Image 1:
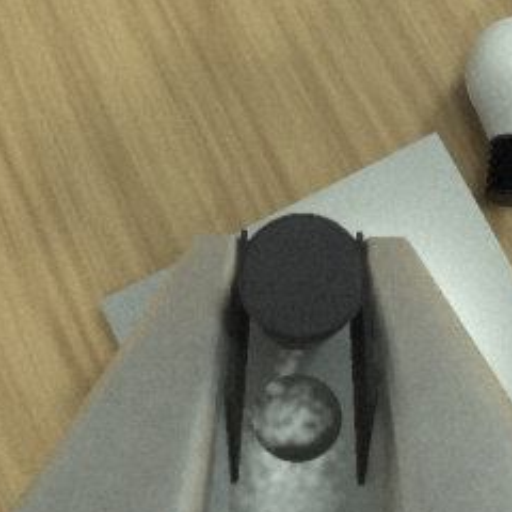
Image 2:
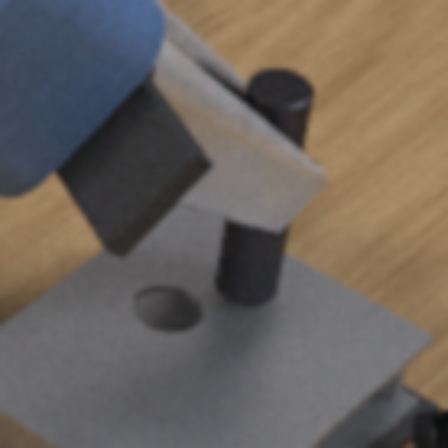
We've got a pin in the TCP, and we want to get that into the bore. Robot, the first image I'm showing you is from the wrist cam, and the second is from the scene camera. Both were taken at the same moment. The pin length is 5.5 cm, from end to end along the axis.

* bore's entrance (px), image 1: x=297, y=418
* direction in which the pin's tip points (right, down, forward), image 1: [0.02, 0.24, 0.97]
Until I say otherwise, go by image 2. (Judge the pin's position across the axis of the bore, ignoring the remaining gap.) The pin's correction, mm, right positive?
-16 mm
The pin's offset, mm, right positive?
16 mm
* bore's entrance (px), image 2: x=167, y=308
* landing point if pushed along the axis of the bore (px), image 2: x=245, y=292
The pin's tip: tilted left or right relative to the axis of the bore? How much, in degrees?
0.3° right
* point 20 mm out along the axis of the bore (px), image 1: x=298, y=426
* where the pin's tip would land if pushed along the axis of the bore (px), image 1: x=298, y=311
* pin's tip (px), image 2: x=245, y=287
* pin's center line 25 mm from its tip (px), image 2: x=261, y=198
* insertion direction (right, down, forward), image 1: [0.02, 0.25, 0.97]
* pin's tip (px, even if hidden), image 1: x=298, y=311
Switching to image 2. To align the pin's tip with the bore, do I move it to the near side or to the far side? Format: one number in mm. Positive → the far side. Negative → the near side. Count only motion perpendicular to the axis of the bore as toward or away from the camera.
-10
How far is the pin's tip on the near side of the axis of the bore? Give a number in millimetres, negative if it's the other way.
-10
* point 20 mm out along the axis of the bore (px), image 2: x=178, y=237
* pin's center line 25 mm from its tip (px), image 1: x=300, y=299
